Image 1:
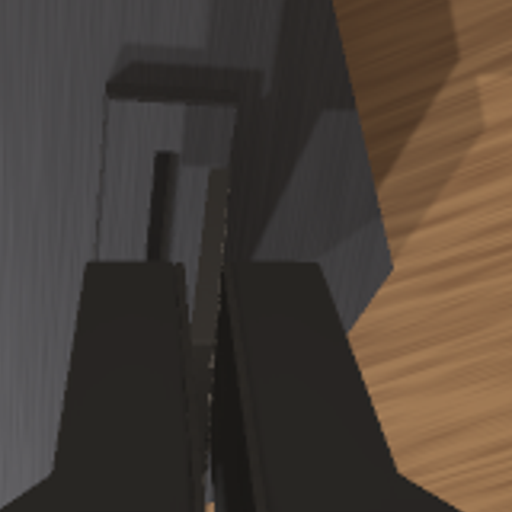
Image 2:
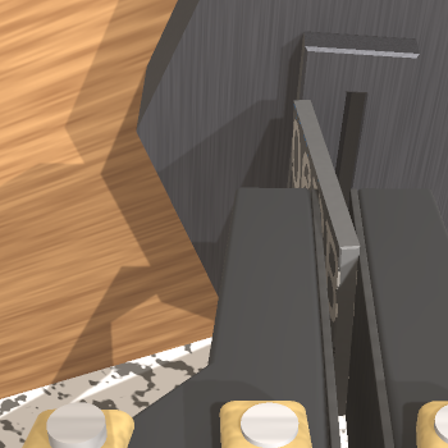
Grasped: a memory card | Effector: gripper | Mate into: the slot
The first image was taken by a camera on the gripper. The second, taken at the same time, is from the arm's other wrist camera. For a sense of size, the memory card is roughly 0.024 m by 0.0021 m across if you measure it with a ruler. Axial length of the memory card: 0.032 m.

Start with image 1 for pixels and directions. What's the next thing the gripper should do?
Tilt the memory card's rear end 8° right and 3° towards the camera, pivoting on its leading end. Turn it 4° clockwise, as seen from its rear end. Shift the memory card 6.0 mm left and 1.0 mm towards the camera. Then slide it straight in.
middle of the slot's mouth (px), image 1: (158, 255)
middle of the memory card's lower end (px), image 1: (213, 265)
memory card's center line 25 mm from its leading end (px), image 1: (200, 403)
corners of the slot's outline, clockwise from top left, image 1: (157, 152), (179, 153), (159, 348), (139, 347)
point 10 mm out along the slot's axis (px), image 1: (162, 298)
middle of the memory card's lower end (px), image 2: (299, 181)
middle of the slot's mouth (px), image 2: (344, 173)
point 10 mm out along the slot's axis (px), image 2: (348, 219)
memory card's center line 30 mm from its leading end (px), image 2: (340, 326)
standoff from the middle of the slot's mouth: 2.2 mm
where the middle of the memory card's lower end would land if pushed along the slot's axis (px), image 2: (298, 172)
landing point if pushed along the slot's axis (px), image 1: (212, 256)
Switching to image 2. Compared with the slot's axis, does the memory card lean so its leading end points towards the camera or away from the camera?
away
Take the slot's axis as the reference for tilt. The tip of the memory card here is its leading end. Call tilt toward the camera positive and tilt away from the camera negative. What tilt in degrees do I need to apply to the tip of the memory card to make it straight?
+4°
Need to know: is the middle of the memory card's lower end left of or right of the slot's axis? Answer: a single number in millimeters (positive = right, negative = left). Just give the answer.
-6.0
